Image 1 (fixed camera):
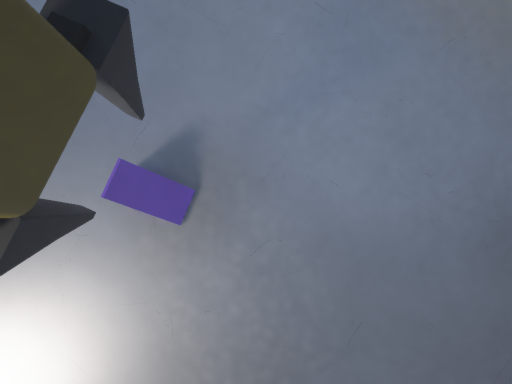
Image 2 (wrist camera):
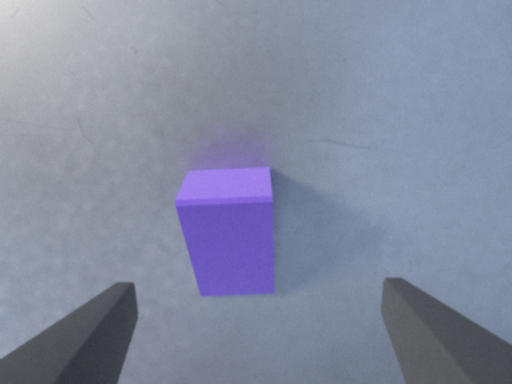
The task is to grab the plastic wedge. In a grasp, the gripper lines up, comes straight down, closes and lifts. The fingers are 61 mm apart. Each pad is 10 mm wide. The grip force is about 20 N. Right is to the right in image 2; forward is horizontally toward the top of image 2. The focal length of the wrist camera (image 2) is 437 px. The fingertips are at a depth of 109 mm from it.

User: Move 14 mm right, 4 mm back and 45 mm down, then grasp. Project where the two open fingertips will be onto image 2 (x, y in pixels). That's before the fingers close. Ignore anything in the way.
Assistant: (210, 235) and (385, 232)

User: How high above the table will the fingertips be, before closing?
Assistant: 20 mm

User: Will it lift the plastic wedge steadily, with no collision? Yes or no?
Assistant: No

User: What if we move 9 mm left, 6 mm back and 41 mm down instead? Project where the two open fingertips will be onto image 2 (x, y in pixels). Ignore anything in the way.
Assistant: (141, 247) and (320, 244)
